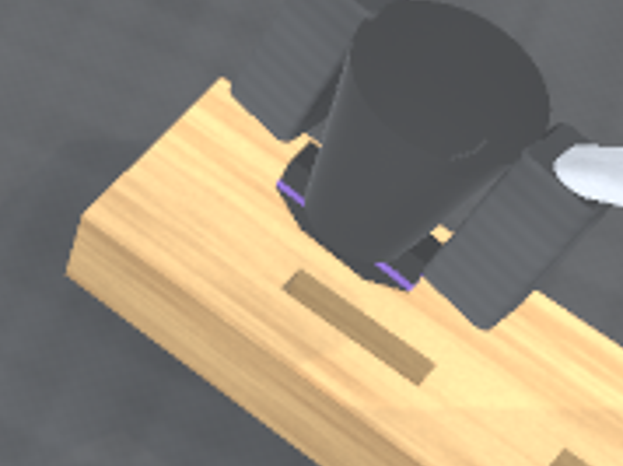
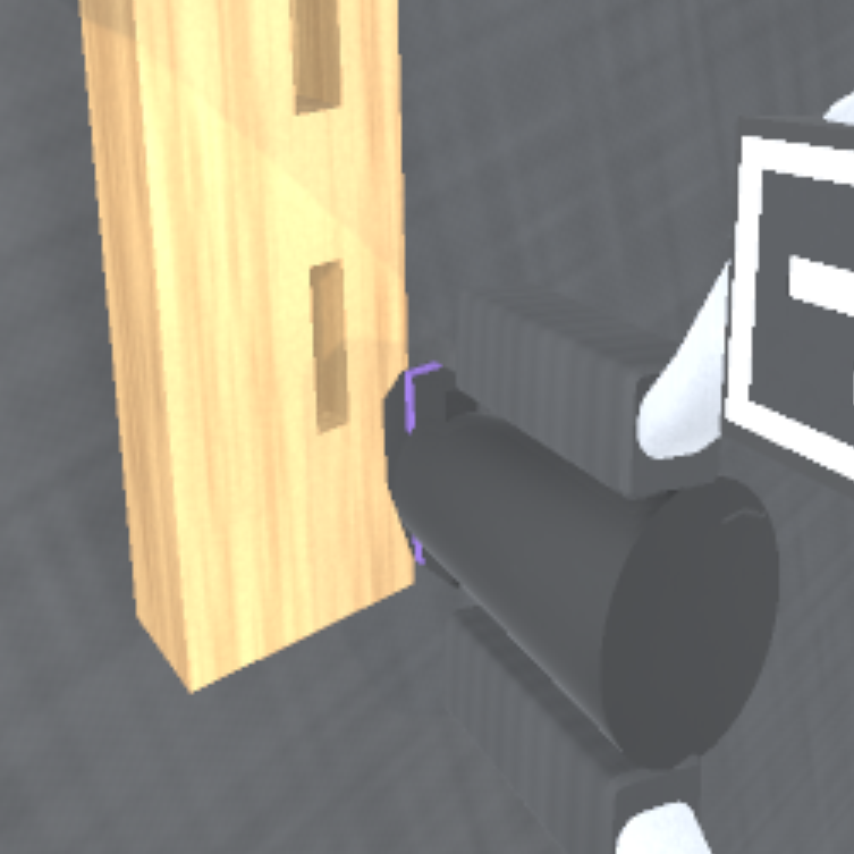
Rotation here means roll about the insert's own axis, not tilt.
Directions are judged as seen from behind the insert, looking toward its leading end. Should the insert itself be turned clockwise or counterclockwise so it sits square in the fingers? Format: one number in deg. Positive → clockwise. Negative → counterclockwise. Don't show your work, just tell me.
6.5
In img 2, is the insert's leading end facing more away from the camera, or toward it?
Away
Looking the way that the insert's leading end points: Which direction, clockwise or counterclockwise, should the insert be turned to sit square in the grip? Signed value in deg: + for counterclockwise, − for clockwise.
-6.5
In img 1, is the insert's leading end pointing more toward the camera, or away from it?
Away
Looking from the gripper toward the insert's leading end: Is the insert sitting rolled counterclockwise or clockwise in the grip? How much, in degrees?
Counterclockwise, 6.5°
